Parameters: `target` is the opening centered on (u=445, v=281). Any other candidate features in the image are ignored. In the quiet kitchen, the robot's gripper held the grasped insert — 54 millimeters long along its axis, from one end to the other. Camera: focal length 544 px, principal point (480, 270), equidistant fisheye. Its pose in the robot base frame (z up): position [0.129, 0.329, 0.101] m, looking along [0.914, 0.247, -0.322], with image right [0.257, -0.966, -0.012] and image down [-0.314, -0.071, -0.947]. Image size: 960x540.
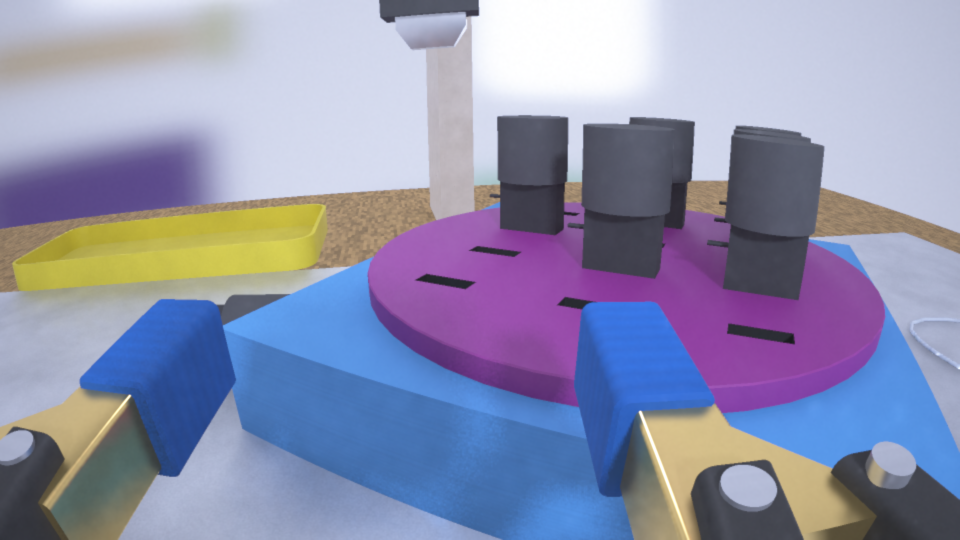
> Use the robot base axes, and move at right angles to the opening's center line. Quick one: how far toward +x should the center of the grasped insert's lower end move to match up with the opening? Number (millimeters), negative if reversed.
+15

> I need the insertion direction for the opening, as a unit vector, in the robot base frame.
[0.00, 0.00, -1.00]
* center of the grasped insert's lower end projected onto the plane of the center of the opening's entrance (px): (440, 299)
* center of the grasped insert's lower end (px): (432, 48)

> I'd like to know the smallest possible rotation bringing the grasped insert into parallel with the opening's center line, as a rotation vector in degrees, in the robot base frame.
[2, -1, 0]

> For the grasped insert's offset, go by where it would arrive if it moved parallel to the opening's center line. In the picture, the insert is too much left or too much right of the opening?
Too much left

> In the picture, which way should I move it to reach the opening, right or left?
right
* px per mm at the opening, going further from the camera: 1.1

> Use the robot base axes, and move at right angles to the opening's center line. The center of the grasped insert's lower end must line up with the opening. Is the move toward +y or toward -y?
+y
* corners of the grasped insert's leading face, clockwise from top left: (410, 48), (453, 45), (454, 47), (412, 50)

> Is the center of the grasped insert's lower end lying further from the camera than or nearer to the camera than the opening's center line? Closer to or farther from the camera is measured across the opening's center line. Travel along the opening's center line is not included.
nearer

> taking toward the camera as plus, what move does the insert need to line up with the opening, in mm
-15 mm
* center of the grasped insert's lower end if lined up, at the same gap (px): (439, 52)
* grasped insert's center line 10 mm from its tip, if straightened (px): (432, 9)
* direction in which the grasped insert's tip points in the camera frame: [0.05, 0.95, 0.30]

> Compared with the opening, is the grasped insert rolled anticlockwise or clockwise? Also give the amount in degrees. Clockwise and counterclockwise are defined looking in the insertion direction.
anticlockwise, 27°

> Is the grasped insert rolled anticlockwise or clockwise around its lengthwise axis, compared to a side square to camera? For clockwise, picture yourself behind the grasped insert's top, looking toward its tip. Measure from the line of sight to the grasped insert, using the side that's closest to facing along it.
clockwise
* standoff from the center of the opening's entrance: 67 mm
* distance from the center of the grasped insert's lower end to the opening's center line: 15 mm
